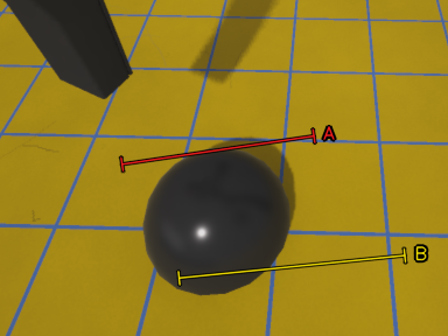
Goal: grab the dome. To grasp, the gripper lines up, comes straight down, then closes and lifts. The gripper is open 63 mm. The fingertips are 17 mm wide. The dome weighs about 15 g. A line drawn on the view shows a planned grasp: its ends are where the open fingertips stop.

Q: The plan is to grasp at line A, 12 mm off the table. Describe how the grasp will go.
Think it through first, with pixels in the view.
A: Open fingertips: [122, 164] and [313, 136]
Way in: clear.
The fingers overlap it by 8 mm from their tips.
They meet a corner or a slope.
That's too steep for friction to hold.
Answer: It slips out of the fingers as they lift.
